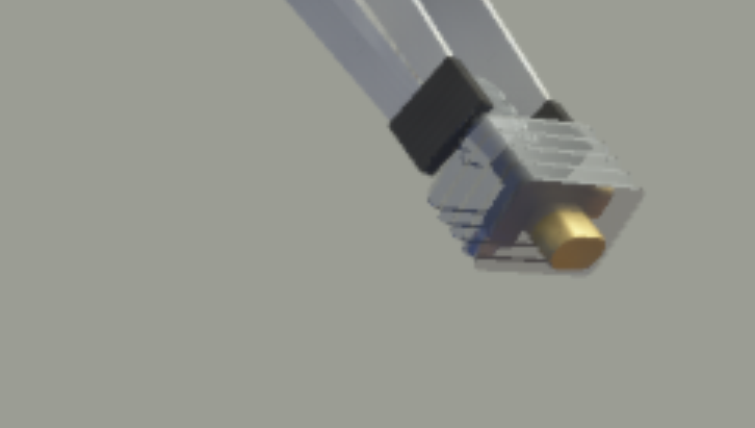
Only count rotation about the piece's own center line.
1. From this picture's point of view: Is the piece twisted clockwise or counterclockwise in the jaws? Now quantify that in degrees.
counterclockwise, 13°
